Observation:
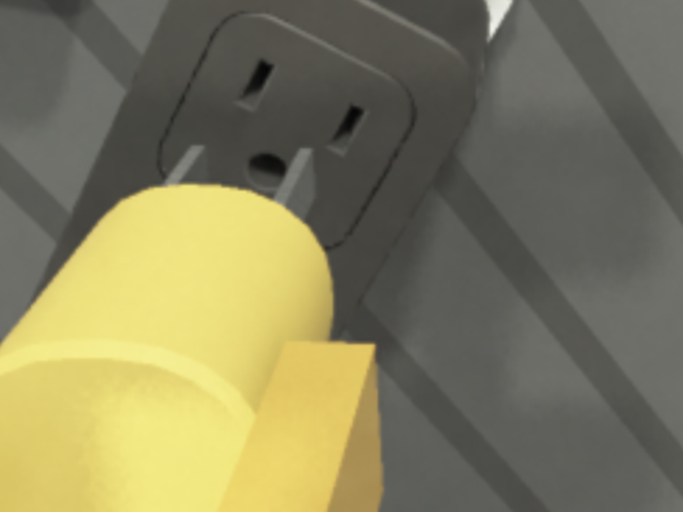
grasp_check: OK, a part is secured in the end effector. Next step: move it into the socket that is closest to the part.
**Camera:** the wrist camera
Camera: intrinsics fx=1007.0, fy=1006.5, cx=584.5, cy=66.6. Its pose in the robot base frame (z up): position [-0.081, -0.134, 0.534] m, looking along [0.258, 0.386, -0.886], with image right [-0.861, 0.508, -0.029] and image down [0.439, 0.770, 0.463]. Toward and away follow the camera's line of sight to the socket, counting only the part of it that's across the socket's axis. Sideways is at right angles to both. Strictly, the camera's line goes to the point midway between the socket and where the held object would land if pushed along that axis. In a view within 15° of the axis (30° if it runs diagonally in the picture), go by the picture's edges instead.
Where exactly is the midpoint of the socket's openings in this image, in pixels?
x=285, y=137
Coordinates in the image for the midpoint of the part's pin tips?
x=258, y=205
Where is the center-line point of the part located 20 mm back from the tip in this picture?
x=205, y=304
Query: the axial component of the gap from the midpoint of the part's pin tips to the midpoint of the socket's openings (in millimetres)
10
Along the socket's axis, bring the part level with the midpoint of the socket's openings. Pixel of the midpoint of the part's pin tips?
x=280, y=165
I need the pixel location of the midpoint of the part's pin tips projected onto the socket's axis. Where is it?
x=263, y=176
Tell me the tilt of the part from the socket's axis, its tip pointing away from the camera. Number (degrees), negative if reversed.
0
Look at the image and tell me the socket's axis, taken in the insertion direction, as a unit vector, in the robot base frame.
[0.08, 0.05, -1.00]
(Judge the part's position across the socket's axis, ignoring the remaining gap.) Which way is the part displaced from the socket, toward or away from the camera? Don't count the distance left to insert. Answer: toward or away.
away
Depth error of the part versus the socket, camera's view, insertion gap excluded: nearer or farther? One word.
farther
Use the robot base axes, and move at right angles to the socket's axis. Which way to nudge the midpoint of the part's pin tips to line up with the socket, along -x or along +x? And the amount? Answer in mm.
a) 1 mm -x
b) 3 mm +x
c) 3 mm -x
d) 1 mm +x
c
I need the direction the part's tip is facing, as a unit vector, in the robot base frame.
[0.08, 0.05, -1.00]
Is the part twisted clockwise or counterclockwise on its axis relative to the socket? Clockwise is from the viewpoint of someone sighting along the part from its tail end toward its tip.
Counterclockwise
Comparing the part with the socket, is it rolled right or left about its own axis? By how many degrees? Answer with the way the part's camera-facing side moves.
28 degrees left
